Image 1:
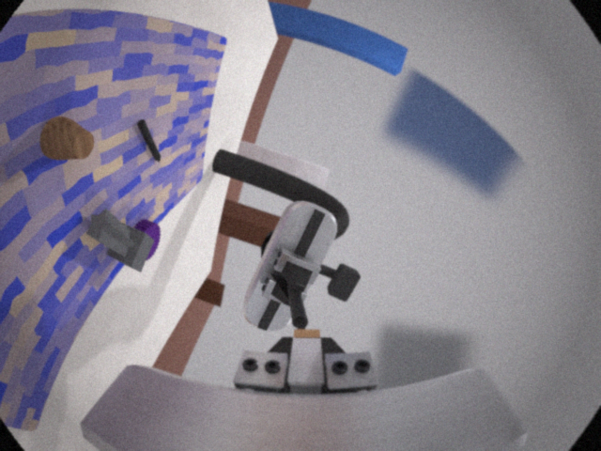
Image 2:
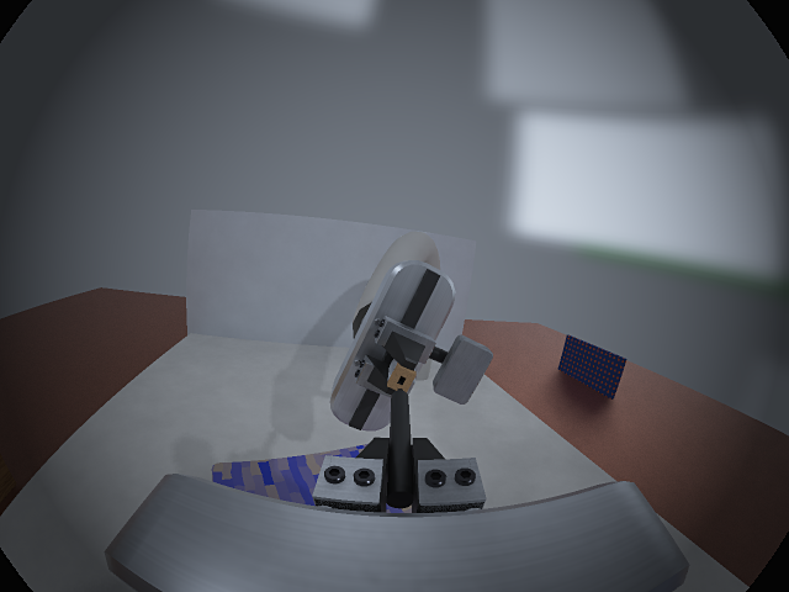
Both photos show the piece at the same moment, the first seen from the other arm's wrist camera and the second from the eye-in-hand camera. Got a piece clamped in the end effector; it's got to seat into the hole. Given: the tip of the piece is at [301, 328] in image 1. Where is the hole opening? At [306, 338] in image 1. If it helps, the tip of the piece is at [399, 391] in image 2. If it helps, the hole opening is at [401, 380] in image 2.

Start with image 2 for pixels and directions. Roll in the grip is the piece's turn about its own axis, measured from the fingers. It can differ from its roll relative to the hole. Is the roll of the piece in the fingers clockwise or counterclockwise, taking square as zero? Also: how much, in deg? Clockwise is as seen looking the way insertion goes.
Unclear from this view: somewhere between 27 degrees clockwise and 7 degrees counterclockwise. I'd look again from closer, or from another side.
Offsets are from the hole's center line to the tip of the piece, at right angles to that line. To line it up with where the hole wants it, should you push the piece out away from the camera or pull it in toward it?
Pull in
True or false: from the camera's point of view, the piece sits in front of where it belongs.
False
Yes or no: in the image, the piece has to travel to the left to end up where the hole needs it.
No
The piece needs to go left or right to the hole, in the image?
Right
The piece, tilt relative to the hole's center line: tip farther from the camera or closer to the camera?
closer
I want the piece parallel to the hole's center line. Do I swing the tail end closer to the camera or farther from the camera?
closer
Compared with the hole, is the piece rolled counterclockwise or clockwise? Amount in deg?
Unclear from this view: somewhere between 15 degrees clockwise and 19 degrees counterclockwise. A closer look or another angle would help.
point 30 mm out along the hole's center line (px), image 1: [307, 314]
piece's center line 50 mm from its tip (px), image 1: [294, 292]
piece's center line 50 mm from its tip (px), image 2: [400, 455]
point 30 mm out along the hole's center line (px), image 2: [402, 401]
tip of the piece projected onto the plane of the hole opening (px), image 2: [399, 385]
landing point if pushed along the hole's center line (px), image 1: [301, 338]
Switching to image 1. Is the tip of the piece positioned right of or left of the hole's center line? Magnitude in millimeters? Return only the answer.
left, 3.1 mm
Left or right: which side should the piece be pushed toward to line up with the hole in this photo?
right
